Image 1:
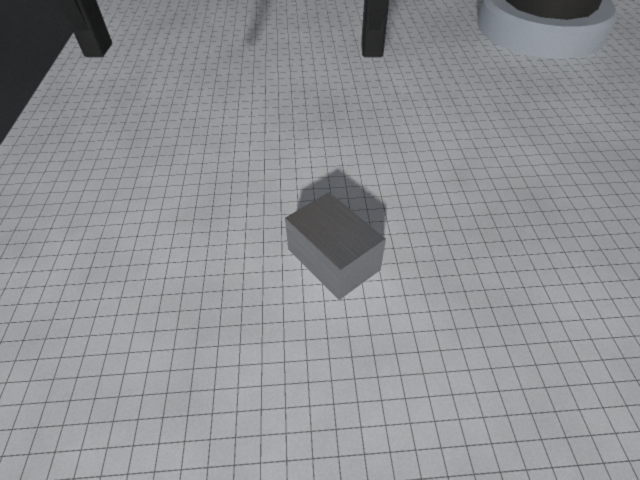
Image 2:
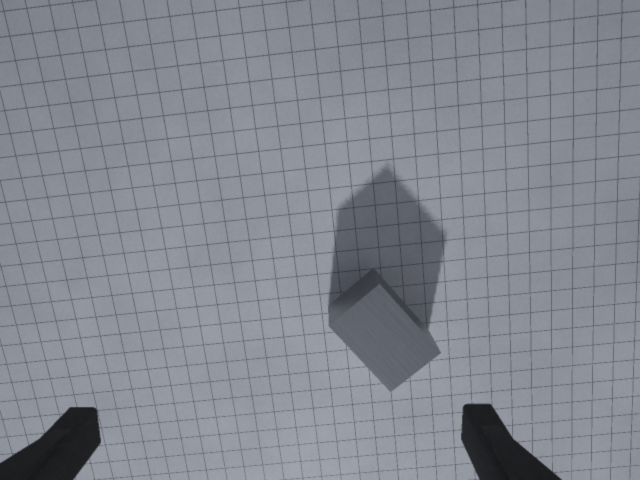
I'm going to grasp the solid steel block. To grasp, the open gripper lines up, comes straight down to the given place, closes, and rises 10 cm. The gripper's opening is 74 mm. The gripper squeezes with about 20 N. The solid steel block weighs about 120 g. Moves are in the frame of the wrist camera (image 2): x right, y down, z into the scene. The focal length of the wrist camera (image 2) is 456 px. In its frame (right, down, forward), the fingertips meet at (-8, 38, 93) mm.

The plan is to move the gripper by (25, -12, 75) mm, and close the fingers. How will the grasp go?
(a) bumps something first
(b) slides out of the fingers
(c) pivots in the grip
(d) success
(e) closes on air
d

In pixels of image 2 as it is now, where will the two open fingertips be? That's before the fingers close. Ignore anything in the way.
(265, 309) and (466, 307)

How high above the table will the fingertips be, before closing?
9 mm
